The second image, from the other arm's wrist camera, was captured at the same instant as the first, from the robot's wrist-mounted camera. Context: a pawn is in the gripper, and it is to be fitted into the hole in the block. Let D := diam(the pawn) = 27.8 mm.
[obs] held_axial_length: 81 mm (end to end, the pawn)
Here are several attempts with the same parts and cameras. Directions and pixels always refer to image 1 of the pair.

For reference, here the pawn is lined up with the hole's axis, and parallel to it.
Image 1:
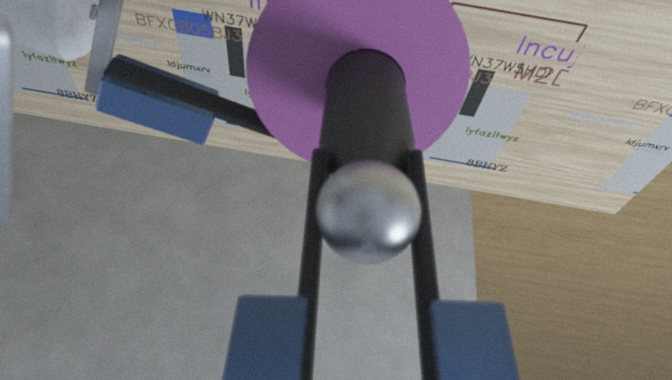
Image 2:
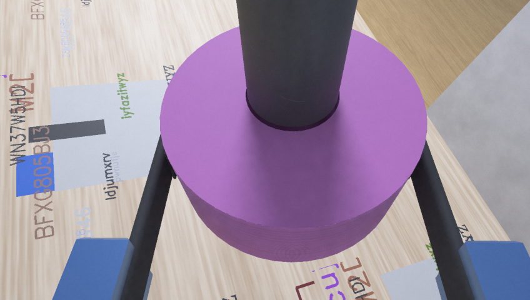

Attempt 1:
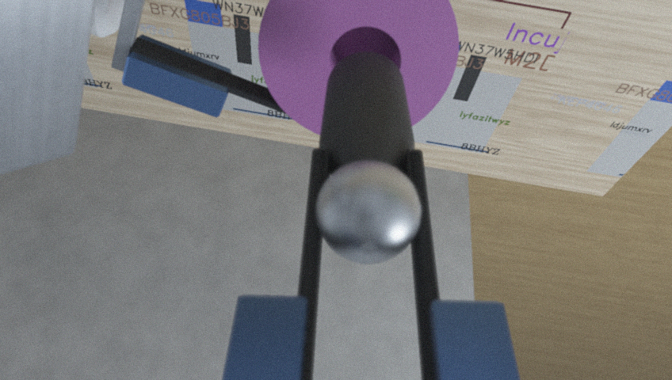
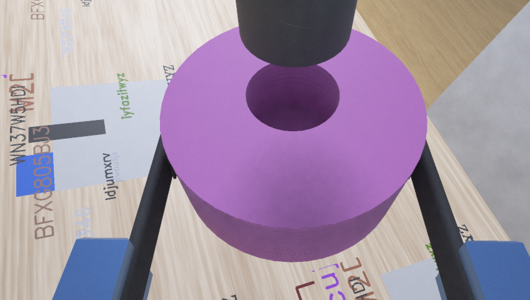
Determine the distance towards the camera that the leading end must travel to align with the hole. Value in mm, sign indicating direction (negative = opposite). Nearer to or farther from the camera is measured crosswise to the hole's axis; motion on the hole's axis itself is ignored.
-0.2
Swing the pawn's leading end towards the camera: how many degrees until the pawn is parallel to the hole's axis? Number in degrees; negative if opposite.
0
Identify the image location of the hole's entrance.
(365, 62)

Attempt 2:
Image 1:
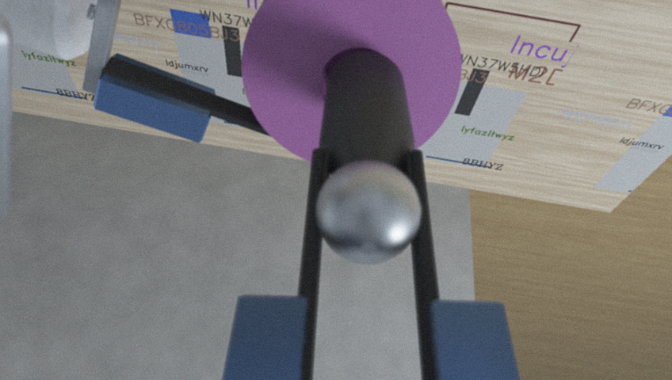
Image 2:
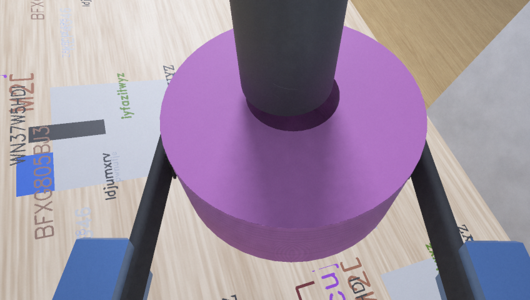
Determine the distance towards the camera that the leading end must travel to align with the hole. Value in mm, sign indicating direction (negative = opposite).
-0.7
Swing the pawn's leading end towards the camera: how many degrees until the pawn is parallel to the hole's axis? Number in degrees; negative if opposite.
0
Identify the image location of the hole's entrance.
(358, 86)

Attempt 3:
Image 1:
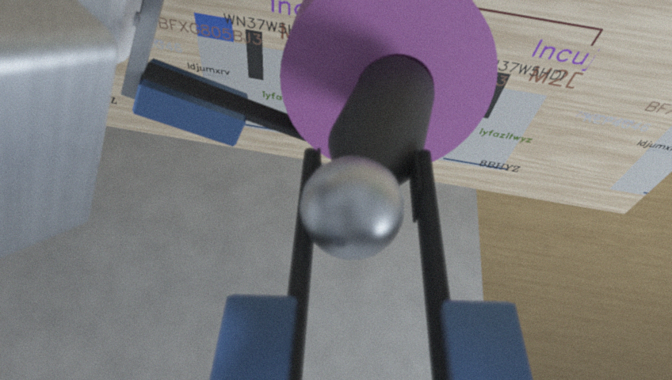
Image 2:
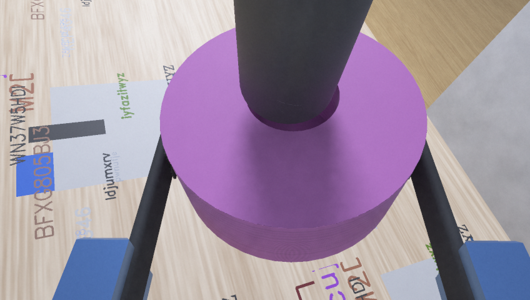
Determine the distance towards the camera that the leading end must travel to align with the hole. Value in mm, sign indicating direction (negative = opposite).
-2.2
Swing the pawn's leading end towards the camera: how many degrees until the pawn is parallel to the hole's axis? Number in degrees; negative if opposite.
4
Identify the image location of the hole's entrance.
(394, 91)
